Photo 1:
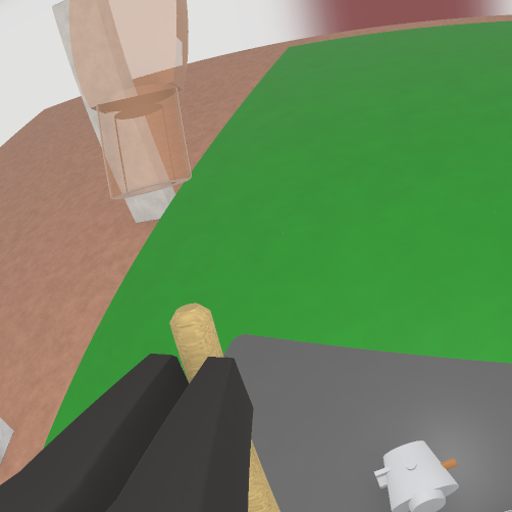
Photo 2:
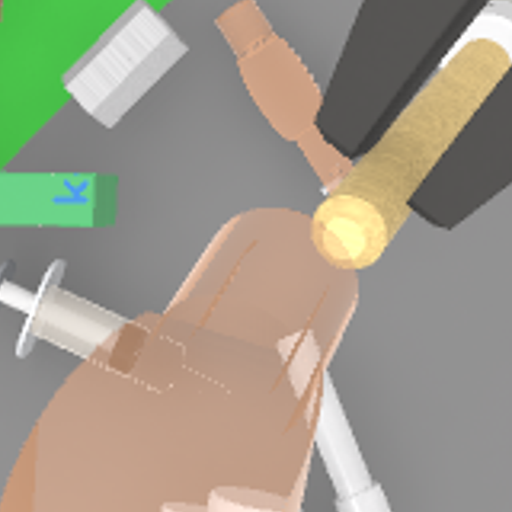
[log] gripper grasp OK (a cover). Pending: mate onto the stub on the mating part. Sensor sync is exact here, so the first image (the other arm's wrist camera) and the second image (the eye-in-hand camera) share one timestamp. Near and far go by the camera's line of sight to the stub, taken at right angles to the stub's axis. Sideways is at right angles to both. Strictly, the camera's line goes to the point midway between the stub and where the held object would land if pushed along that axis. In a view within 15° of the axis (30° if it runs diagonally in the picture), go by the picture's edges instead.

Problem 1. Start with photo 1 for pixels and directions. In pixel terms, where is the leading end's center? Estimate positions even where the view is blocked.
(151, 188)
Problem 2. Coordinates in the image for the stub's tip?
(187, 307)
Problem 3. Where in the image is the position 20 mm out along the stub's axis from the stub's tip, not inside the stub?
(160, 190)
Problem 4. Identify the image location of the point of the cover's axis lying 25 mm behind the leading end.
(130, 34)
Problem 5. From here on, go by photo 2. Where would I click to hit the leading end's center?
(282, 277)
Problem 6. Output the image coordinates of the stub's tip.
(343, 239)
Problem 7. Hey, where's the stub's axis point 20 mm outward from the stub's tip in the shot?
(276, 326)
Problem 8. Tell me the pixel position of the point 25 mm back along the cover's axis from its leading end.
(182, 454)
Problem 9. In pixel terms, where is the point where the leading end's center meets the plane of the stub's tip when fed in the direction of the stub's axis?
(353, 191)
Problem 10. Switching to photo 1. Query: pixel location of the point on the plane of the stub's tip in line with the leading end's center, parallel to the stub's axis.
(182, 317)
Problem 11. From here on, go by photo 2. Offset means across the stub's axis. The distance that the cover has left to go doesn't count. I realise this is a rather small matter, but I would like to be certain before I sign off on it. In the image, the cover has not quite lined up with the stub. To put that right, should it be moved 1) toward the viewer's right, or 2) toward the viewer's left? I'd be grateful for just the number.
2
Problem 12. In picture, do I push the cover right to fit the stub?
No
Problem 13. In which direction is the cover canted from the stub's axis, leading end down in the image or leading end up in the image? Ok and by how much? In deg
up, 6.8°
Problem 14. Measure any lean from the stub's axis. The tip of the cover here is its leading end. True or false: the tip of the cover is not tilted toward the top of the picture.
False
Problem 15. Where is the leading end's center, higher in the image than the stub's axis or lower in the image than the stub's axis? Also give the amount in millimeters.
higher, 4.8 mm
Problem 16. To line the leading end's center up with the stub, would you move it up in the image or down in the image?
down
